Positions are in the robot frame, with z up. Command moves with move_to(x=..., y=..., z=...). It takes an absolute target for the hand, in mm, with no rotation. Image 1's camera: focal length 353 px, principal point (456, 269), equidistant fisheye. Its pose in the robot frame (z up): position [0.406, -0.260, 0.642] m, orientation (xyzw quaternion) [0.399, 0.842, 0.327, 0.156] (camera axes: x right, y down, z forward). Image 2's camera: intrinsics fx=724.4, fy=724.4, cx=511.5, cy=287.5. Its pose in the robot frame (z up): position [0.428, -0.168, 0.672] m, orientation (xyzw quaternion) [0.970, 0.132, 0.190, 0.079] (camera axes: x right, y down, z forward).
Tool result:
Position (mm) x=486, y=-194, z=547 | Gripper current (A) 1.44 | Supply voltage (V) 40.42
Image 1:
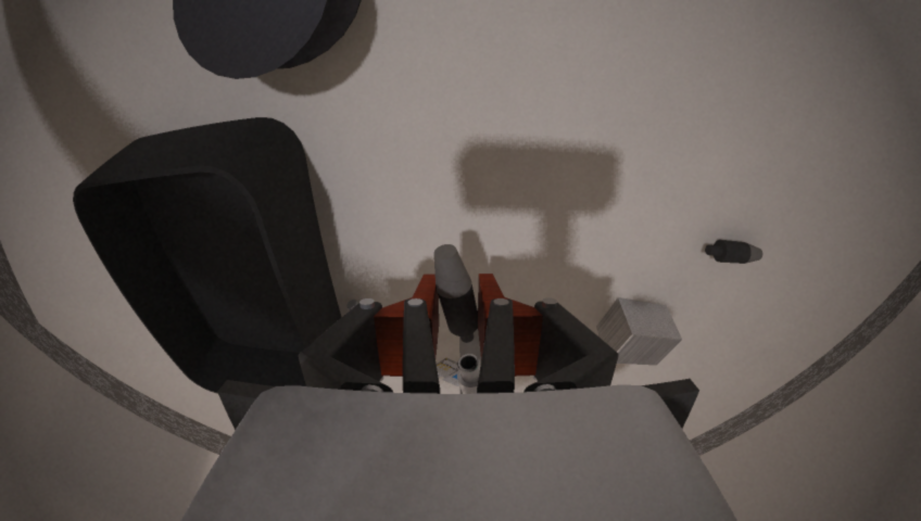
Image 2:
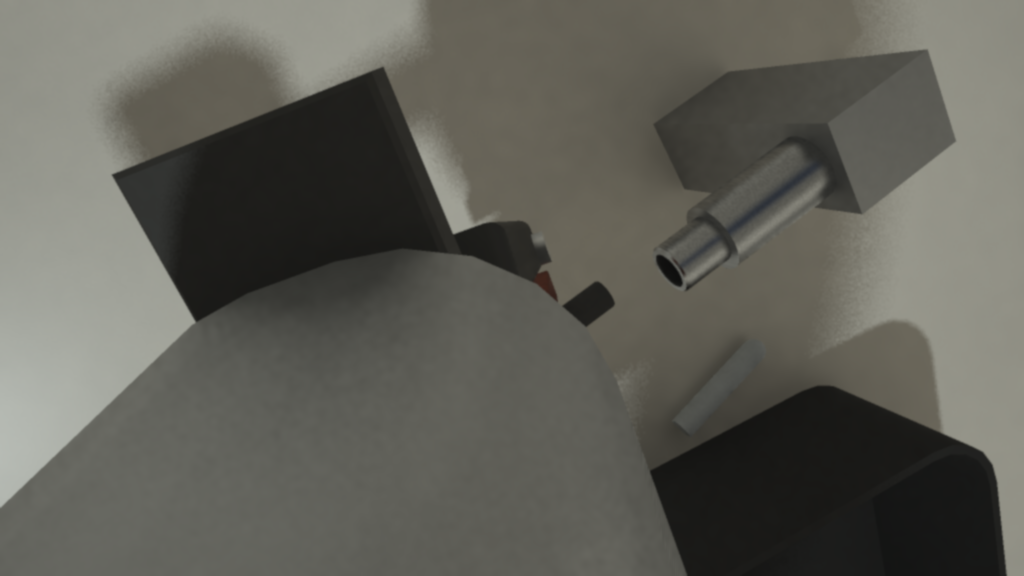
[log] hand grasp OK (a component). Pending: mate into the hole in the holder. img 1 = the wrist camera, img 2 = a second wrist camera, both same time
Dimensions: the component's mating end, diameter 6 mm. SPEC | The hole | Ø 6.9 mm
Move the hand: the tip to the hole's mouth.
move_to(x=495, y=-186, z=553)
